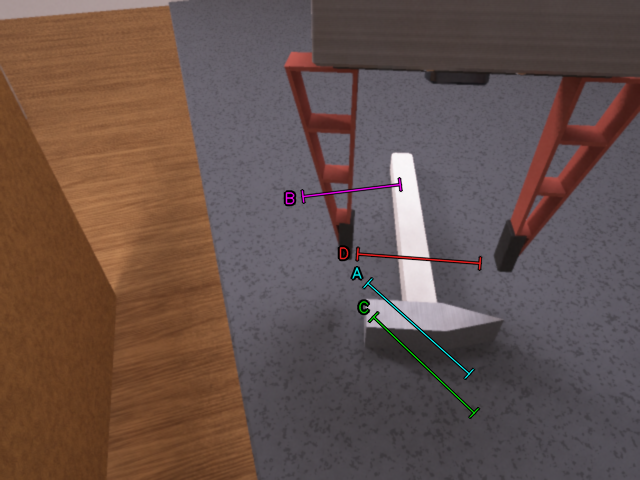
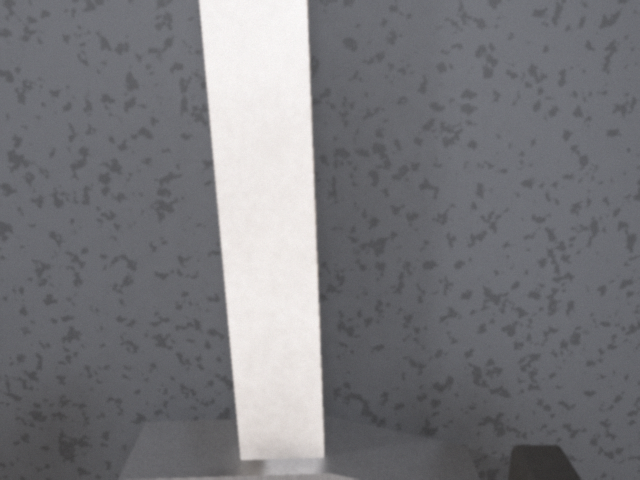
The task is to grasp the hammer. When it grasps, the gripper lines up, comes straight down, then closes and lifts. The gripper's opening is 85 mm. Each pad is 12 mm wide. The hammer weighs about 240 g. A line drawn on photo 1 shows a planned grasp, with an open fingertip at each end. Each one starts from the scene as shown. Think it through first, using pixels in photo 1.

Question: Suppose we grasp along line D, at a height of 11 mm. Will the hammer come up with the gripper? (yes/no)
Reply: Open fingertips: (357, 254) and (480, 263)
Way in: clear.
The fingers overlap it by 4 mm from their tips.
Width at the pads: 17 mm
Once gripped, the pads press on it head-on.
Weight: about 240 g
Center of mass: (416, 308), 44 mm horizontally from the middle of where it's gripped
The pads can hold that.
Answer: yes

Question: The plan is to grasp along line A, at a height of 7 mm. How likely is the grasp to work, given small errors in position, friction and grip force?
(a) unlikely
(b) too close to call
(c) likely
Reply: Open fingertips: (367, 283) and (469, 373)
Way in: clear.
The fingers overlap it by 14 mm from their tips.
Width at the pads: 36 mm
Once gripped, the pads press on it about 30° from head-on.
Weight: about 240 g
Center of mass: (416, 308), 11 mm horizontally from the middle of where it's gripped
The pads can hold that.
Answer: c
